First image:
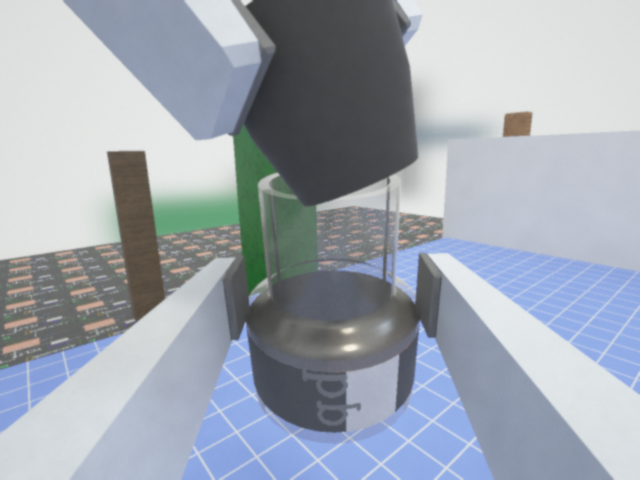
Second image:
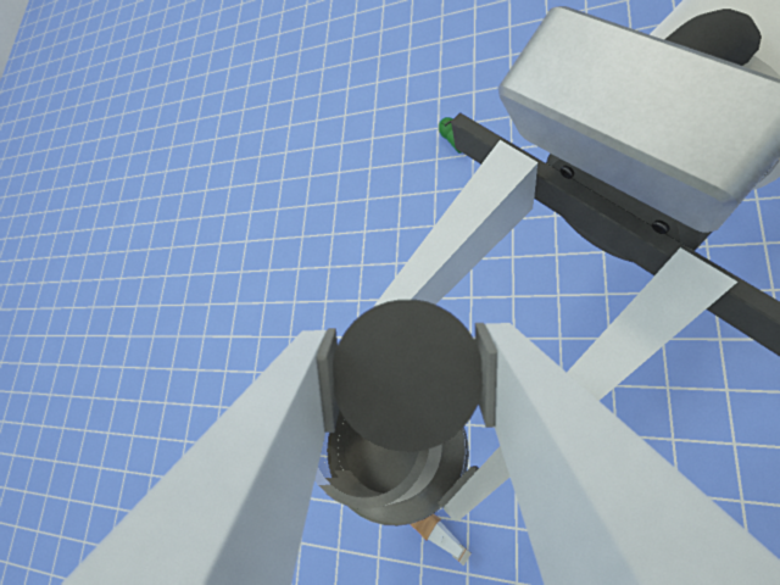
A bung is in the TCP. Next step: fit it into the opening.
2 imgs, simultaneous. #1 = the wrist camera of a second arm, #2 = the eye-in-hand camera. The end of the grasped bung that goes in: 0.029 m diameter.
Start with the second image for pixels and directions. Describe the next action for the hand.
Swing the bung's tail end 9° left and 21° up in the image, pivoting on its leading end. Shift the bung 12.4 mm left and 19.0 mm down in the image. Then slide it straight in.
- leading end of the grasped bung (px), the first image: [358, 180]
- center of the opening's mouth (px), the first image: [329, 180]
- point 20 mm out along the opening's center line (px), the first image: [327, 91]
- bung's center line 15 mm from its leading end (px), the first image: [326, 100]
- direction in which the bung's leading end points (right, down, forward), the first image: [0.40, 0.89, 0.23]
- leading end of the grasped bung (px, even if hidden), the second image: [406, 358]
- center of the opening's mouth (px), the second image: [365, 436]
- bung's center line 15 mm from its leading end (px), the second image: [406, 366]
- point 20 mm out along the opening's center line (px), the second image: [341, 428]
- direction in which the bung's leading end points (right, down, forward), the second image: [0.04, 0.03, 1.00]
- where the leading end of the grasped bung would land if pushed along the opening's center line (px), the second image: [410, 363]
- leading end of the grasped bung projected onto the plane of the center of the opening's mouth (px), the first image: [358, 207]

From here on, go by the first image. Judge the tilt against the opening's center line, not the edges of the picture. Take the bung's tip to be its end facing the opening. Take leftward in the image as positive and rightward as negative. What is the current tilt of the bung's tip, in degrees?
-22°

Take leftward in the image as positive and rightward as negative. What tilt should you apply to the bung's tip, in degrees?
22°

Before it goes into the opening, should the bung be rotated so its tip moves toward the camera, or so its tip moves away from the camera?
It should be rotated so its tip moves away from the camera.

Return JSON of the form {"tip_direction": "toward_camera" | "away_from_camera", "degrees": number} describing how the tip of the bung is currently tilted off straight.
{"tip_direction": "toward_camera", "degrees": 7}
